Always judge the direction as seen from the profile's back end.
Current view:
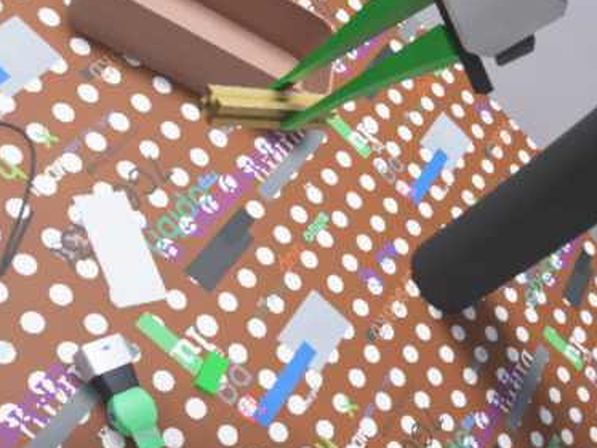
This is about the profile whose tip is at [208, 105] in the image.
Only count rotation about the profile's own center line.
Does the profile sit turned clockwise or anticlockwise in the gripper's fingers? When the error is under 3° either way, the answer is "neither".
Clockwise
